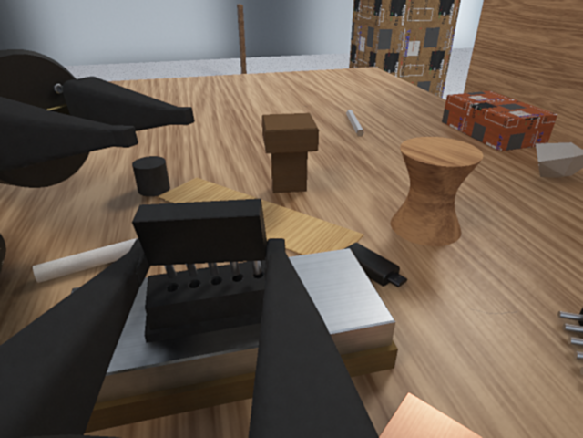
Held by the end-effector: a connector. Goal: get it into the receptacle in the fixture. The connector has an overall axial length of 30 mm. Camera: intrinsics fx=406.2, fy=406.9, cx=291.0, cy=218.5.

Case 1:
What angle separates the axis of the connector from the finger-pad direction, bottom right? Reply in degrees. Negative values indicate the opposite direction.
4
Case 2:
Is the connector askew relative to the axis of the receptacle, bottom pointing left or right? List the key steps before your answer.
Bottom at [214, 273]
30 mm back along its center line: [197, 210]
If it were straight, that would be at [205, 202]
The difference has a component of 8.9 px left
At about 3.1 px/mm, that's 8.9 / 3.1 = 2.9 mm
Its tail end leans asin(2.9 / 30) = 6° that way, so its bottom points right
=> right
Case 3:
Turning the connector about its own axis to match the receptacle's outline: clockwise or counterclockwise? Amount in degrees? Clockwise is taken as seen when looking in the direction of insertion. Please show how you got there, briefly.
Across its bottom, its midline runs from [168, 275] to [261, 271]
Matched to the receptacle, that would run from [167, 283] to [260, 263]
So it's rolled about 13° clockwise
=> 13 degrees counterclockwise
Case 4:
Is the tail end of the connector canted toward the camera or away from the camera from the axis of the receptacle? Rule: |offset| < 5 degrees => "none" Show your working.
Bottom at [214, 273]
30 mm back along its center line: [197, 210]
If it were straight, that would be at [205, 202]
The difference has a component of 5.7 px toward the camera
At about 1.47 px/mm, that's 5.7 / 1.47 = 3.9 mm
Its tail end leans asin(3.9 / 30) = 7° that way, so its bottom points away from the camera
=> toward
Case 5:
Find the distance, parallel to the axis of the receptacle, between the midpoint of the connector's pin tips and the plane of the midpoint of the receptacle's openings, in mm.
3.2 mm
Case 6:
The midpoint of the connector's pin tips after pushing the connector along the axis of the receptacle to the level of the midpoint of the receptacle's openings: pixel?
[215, 280]
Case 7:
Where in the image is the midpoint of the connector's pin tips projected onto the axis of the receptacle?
[215, 274]
